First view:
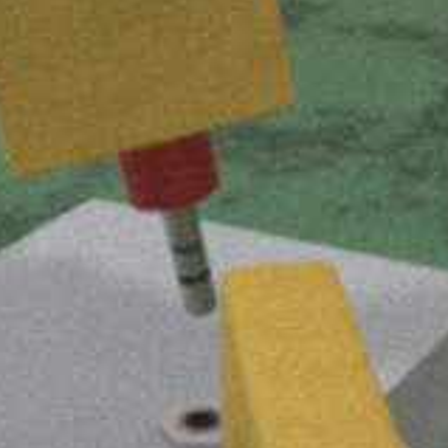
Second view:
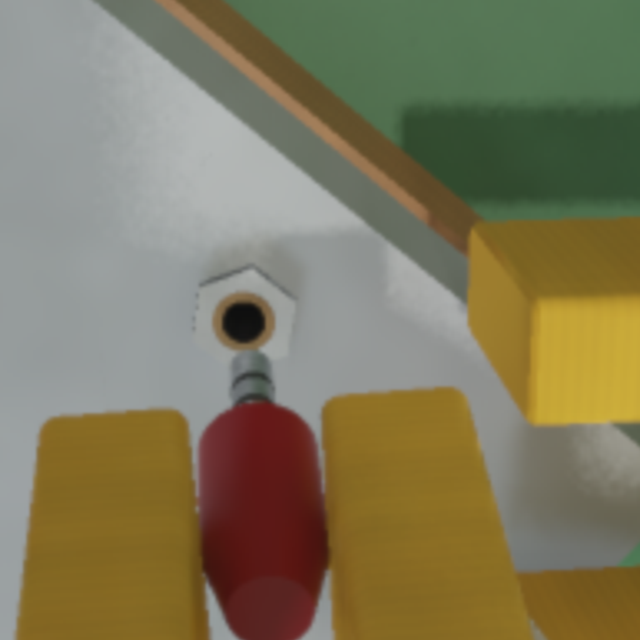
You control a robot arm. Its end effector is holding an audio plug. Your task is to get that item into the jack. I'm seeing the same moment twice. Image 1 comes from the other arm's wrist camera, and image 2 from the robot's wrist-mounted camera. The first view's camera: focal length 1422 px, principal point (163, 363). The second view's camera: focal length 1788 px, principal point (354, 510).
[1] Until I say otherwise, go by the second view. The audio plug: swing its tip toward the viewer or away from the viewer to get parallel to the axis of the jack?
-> Away
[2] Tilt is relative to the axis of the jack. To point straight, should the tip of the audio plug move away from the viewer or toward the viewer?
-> away
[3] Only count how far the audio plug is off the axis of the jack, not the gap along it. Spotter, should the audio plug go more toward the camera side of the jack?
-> No
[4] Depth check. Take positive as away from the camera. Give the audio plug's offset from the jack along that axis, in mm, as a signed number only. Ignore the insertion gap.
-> -0.9
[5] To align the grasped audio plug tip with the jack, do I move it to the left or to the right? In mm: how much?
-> 0.7 mm left
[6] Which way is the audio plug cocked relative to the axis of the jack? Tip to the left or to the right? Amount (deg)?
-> 3° left
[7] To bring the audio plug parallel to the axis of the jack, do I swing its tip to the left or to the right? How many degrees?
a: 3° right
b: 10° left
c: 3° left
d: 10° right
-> a
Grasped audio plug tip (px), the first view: (202, 311)
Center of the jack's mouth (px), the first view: (201, 420)
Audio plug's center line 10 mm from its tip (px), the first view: (182, 226)
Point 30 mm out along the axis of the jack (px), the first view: (183, 158)
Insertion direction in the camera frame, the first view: [0.07, 0.87, 0.48]
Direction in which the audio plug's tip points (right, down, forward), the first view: [0.22, 0.83, 0.52]
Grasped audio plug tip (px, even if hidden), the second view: (250, 365)
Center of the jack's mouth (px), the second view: (243, 322)
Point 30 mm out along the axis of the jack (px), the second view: (239, 454)
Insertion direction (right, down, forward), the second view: [-0.05, -0.42, 0.91]
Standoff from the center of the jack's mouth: 13.5 mm
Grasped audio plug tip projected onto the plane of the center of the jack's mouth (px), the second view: (251, 312)
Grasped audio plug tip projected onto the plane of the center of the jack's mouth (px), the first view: (210, 423)
